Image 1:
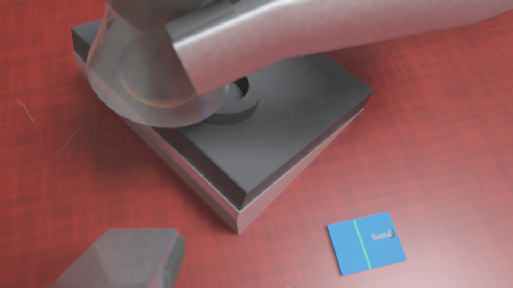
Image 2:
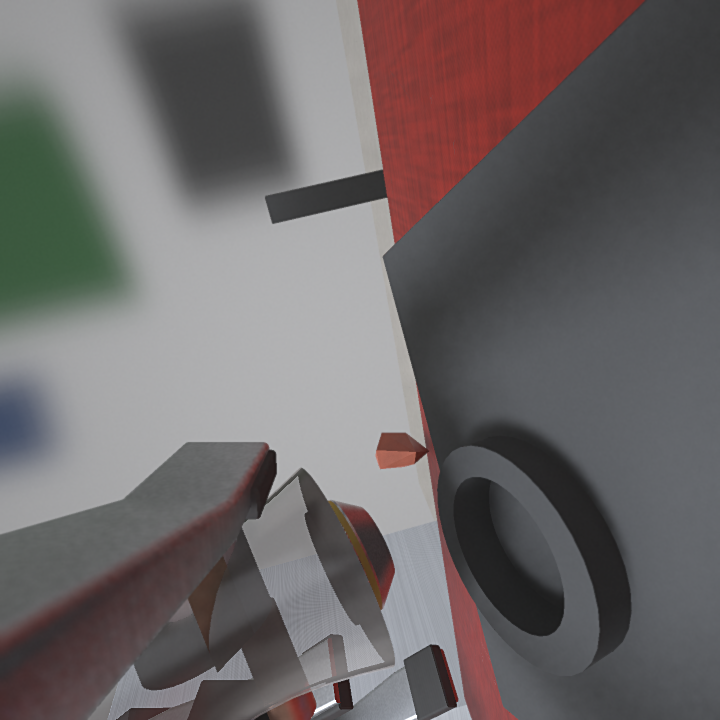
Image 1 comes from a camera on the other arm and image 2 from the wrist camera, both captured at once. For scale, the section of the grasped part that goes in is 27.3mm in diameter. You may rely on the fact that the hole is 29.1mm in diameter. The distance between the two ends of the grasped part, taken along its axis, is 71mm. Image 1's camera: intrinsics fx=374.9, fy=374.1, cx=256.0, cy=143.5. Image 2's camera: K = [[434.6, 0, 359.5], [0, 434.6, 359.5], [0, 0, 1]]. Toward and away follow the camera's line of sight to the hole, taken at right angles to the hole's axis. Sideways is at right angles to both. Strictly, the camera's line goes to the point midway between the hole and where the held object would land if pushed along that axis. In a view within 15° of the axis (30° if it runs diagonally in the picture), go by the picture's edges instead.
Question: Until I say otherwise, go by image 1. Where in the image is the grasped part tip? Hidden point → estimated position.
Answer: (159, 86)

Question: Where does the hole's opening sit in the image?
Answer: (217, 80)

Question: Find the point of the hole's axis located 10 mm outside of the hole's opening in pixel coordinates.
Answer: (221, 62)

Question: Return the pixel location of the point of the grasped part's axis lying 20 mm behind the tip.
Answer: (165, 48)

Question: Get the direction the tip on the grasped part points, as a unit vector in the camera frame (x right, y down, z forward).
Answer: [-0.31, 0.50, 0.81]

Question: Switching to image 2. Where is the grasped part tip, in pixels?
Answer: (375, 540)

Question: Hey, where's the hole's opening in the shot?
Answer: (500, 552)

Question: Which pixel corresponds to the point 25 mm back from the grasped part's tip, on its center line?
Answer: (281, 594)

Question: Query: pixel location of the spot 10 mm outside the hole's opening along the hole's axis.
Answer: (457, 572)

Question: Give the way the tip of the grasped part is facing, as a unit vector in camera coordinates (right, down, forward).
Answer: [0.87, -0.35, 0.35]

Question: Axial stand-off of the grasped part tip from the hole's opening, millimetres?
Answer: 12.4 mm

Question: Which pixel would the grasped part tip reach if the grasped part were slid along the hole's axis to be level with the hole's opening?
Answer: (417, 523)

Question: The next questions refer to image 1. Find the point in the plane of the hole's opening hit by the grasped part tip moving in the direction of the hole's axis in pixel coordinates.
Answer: (157, 110)

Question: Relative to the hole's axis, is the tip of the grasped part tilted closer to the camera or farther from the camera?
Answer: farther

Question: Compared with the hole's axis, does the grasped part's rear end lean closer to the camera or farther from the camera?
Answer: closer

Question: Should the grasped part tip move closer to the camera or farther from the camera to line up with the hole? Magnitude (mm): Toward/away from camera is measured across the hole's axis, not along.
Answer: 23.9 mm farther

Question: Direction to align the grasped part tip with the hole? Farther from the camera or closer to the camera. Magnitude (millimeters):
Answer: 23.9 mm farther

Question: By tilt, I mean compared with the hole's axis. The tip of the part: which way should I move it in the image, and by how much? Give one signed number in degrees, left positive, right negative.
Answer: -5°

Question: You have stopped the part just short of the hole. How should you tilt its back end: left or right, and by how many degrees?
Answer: Left, 5°

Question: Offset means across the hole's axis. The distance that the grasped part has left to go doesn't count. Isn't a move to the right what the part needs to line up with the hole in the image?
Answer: Yes

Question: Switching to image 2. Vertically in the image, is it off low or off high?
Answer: High

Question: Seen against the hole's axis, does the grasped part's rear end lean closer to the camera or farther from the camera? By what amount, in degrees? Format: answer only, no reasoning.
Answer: 6 degrees farther

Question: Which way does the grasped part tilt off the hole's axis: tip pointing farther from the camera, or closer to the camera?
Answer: closer
